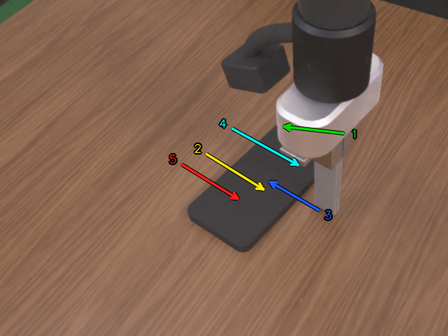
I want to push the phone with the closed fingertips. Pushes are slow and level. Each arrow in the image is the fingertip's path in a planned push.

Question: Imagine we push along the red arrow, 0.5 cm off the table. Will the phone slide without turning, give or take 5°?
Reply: No.
